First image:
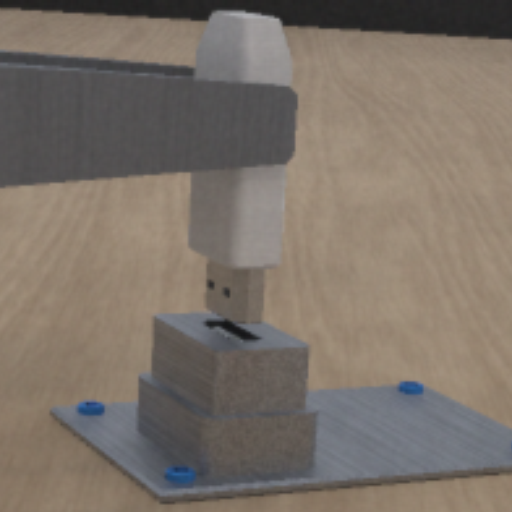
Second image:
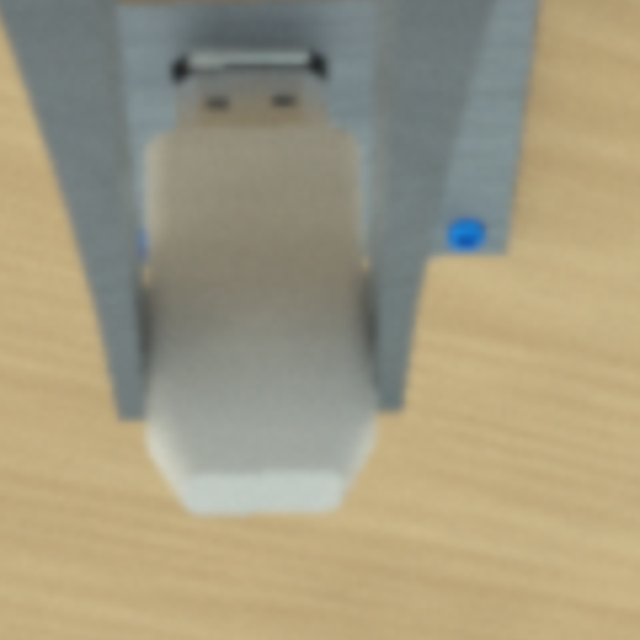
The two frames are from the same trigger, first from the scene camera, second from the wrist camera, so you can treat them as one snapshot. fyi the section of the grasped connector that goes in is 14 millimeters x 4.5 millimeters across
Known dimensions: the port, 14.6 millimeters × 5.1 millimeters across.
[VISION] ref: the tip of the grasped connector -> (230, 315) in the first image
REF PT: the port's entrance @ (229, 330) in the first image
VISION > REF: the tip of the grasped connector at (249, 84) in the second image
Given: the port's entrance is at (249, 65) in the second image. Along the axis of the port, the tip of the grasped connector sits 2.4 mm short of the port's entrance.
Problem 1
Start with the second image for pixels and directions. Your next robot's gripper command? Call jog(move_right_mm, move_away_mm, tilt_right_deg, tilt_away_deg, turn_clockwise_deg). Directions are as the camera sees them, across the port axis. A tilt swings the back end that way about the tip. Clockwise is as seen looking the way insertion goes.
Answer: jog(0.0, 0.0, 0, 0, 0)
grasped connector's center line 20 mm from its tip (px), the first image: (237, 185)
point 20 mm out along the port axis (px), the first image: (236, 201)
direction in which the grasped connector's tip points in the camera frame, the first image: [-0.06, 0.93, 0.37]
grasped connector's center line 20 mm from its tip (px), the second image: (255, 254)
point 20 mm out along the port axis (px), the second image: (254, 233)
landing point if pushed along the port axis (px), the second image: (249, 65)
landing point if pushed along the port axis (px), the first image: (229, 330)
